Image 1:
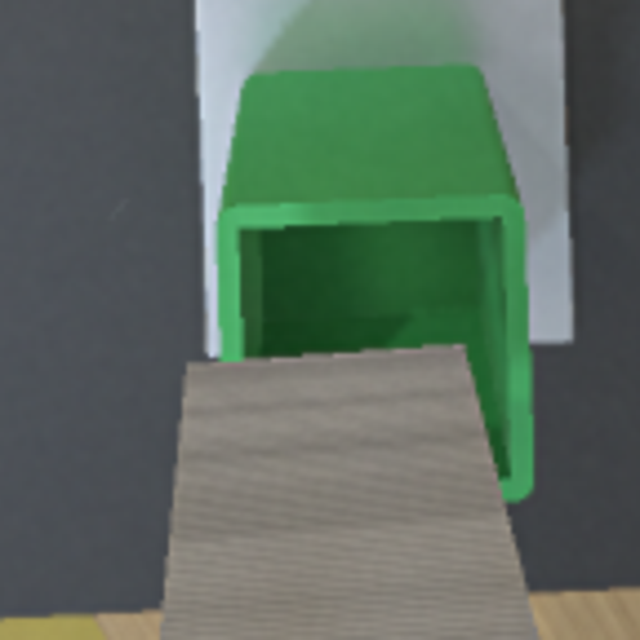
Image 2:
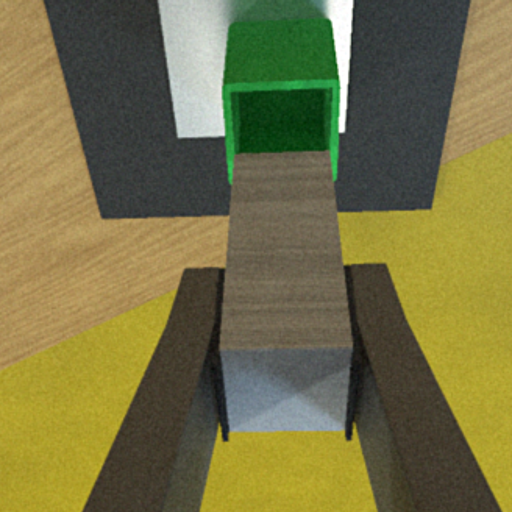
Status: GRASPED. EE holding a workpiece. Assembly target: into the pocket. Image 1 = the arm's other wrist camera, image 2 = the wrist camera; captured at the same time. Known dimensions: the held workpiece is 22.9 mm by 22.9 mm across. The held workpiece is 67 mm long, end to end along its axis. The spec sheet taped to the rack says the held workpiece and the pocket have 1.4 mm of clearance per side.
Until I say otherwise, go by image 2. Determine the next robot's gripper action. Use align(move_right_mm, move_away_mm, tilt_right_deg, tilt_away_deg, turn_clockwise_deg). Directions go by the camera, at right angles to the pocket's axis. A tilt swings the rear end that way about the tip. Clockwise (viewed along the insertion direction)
align(0.0, -4.3, 0, 3, 0)

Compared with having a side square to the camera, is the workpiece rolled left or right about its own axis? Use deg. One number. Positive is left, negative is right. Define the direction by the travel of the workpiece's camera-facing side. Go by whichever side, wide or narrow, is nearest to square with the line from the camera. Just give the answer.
0
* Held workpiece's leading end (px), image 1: [330, 489]
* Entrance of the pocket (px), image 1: [375, 354]
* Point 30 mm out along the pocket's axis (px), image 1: [386, 578]
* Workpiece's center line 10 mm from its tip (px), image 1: [336, 577]
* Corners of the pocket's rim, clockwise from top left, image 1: [237, 228], [503, 216], [512, 479], [247, 491]
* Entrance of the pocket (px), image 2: [281, 136]
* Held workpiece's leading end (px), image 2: [282, 194]
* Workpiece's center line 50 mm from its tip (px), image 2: [285, 330]
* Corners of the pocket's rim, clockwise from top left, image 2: [229, 91], [332, 87], [328, 177], [236, 180]
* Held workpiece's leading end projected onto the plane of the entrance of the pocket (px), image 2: [281, 151]
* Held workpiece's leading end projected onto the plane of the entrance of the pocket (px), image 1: [331, 355]
